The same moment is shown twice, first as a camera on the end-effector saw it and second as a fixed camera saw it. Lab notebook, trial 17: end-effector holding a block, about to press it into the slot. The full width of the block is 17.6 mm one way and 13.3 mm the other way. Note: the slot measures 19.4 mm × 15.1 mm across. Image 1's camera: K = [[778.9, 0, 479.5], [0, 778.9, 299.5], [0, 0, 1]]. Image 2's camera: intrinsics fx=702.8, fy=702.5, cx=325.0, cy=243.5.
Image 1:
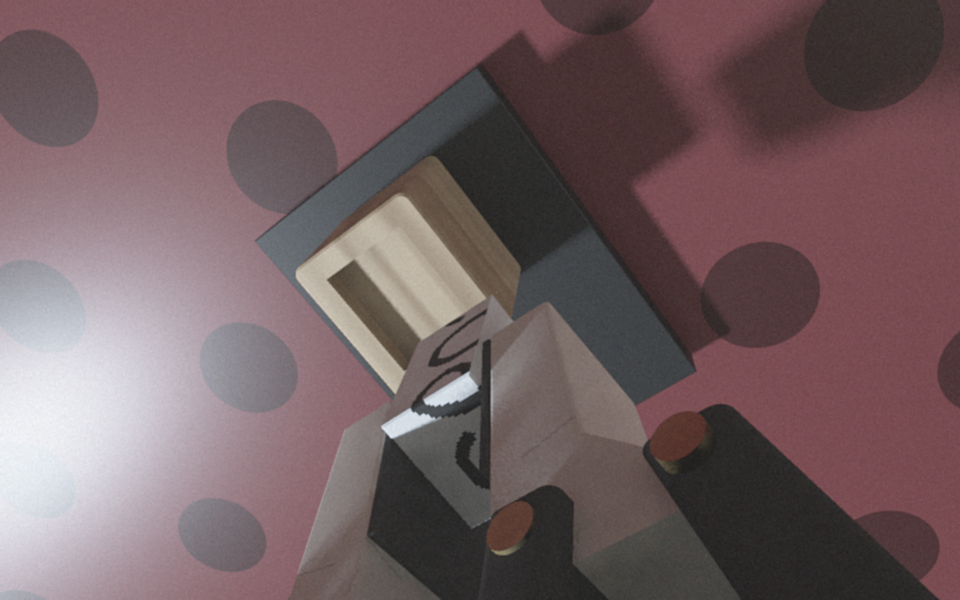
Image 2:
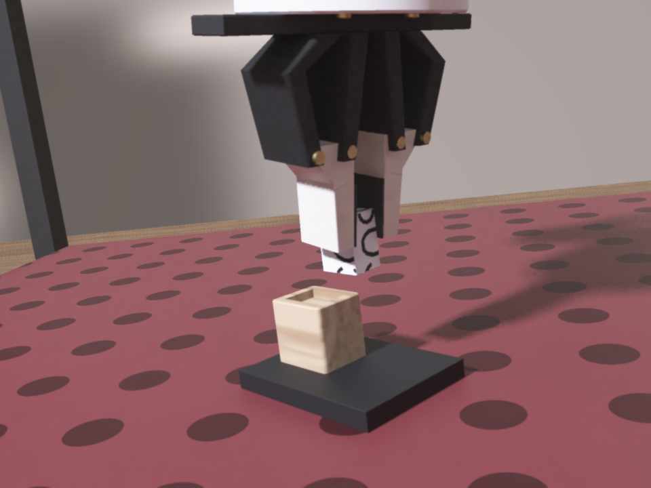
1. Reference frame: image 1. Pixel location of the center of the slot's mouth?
(401, 301)
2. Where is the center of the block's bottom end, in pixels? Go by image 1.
(492, 364)
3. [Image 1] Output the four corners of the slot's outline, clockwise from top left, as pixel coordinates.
(326, 279), (399, 225), (477, 323), (404, 371)
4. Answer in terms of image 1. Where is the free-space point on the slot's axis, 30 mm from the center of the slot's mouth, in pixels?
(350, 397)
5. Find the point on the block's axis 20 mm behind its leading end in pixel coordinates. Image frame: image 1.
(473, 442)
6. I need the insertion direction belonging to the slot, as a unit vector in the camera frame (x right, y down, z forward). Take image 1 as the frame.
[0.11, -0.38, 0.92]
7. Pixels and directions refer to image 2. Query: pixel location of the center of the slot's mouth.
(315, 296)
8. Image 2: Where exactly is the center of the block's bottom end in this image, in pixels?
(352, 269)
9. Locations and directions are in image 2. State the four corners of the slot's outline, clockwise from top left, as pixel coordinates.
(284, 298), (312, 288), (346, 294), (317, 304)
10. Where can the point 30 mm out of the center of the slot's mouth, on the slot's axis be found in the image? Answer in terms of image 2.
(305, 221)
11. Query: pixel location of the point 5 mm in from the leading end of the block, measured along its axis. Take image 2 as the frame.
(350, 256)
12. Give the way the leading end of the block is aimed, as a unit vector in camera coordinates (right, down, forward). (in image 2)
[0.13, 0.97, 0.21]
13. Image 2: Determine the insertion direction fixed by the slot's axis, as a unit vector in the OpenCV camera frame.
[0.12, 0.97, 0.19]
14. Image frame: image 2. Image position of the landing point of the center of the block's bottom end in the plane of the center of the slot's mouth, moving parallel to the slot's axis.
(354, 294)
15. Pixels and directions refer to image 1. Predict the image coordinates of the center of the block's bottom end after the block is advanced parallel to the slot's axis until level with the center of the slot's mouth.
(498, 334)
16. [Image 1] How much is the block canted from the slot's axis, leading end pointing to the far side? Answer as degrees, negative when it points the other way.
-0.9
